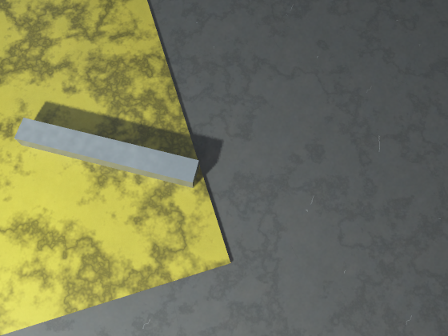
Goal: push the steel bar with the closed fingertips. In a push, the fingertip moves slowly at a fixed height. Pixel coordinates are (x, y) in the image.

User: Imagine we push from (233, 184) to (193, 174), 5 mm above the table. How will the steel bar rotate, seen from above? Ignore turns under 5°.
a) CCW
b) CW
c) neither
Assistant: c
